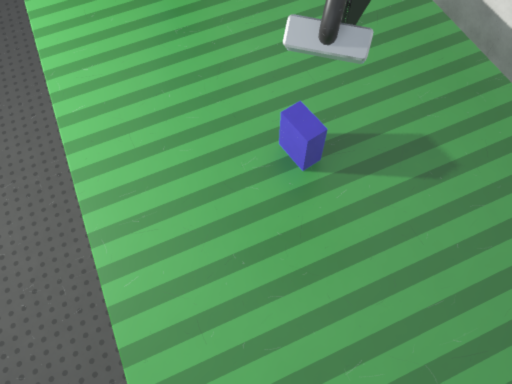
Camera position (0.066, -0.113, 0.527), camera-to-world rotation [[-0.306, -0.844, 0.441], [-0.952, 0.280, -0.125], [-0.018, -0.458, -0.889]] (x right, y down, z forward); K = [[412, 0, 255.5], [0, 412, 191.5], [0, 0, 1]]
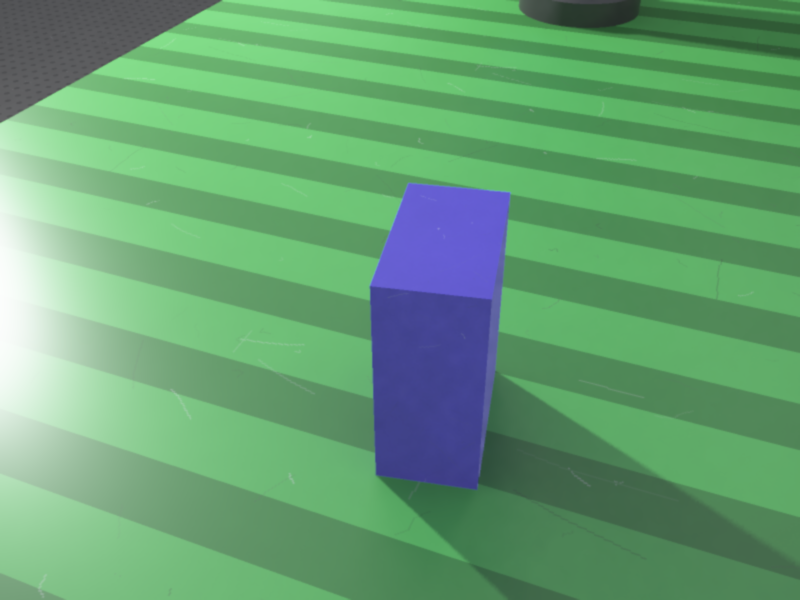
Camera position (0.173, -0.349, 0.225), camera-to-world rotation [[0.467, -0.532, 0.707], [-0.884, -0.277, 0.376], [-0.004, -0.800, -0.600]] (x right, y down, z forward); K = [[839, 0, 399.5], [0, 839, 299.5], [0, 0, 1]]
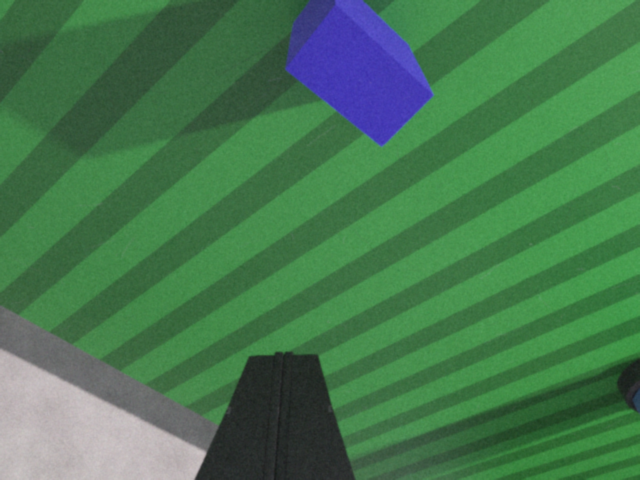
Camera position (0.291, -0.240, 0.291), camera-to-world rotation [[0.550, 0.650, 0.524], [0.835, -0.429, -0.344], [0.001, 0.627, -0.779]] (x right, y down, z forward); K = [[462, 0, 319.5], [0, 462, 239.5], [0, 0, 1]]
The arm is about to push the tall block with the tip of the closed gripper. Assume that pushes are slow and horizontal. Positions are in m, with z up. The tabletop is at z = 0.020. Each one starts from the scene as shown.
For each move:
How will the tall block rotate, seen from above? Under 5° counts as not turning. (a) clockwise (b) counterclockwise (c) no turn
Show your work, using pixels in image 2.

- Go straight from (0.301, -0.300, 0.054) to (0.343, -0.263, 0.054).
Center of mass: (442, 335)
Path: (468, 517) to (414, 373)
Looking along the push, its line passes 0.012 m left of the center of mass.
Pushing on the left turns it clockwise.
Answer: a

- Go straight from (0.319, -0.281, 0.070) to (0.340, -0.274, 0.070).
Center of mass: (442, 335)
Path: (433, 406) to (443, 351)
Looking along the push, its line passes 0.003 m right of the center of mass.
That leaves almost no lever to turn it.
Answer: c

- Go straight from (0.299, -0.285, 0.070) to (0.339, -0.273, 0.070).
Center of mass: (442, 335)
Path: (412, 459) to (438, 351)
Looking along the push, its line passes 0.002 m right of the center of mass.
That leaves almost no lever to turn it.
Answer: c
